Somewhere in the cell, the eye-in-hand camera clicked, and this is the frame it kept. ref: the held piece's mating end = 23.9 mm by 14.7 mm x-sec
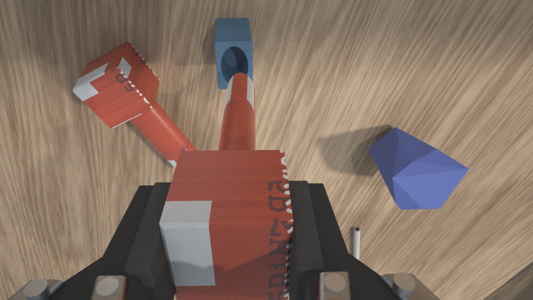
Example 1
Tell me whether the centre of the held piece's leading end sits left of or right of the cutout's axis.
right

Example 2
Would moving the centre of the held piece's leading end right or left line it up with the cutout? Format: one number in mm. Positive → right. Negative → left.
-2.6

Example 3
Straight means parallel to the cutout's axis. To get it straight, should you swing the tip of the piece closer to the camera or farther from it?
closer

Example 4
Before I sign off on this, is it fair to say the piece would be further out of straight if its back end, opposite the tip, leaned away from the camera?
No

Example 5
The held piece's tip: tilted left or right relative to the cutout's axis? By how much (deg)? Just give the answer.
4 degrees right

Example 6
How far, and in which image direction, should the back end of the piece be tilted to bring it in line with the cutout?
4° to the right

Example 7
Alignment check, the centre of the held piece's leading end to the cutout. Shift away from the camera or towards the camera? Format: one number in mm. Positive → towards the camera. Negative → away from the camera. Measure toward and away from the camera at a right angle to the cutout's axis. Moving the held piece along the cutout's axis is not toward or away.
0.5
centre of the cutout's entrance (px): (234, 66)
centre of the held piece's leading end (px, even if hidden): (241, 93)
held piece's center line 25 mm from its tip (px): (239, 116)
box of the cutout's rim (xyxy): [220, 46, 248, 85]
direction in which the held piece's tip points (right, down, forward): [-0.02, -0.56, 0.83]
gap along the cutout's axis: 28.4 mm
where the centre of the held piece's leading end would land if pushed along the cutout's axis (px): (239, 67)
